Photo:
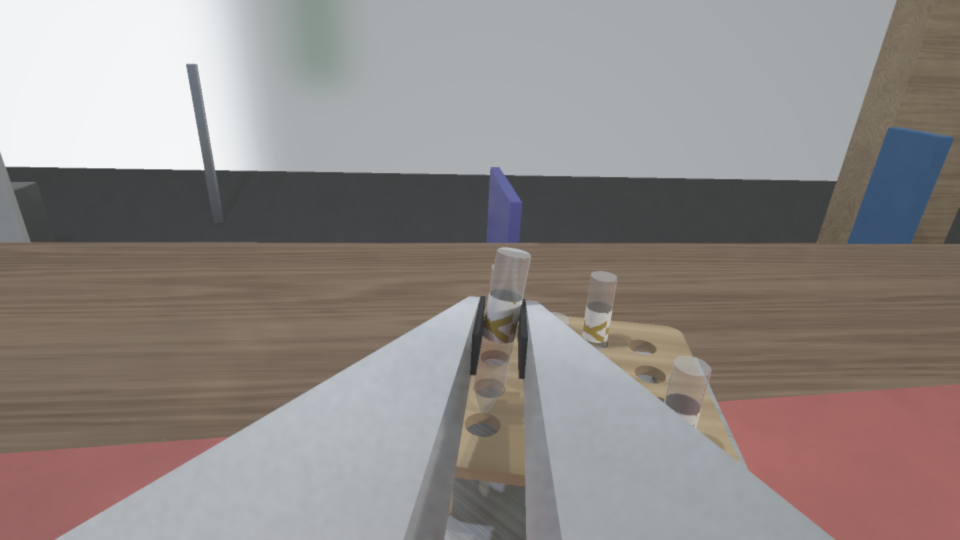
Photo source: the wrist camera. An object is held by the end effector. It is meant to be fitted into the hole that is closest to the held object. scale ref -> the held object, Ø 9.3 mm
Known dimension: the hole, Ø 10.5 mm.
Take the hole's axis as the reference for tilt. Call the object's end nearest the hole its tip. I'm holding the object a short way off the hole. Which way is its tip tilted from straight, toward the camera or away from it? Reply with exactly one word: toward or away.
toward
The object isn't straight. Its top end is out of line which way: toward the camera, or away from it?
away
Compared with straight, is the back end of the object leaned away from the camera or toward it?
Away from the camera
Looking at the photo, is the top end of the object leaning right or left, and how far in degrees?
Right, 7°
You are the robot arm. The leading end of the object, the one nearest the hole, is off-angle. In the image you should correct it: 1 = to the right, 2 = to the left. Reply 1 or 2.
1
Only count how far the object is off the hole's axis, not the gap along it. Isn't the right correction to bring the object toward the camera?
Yes
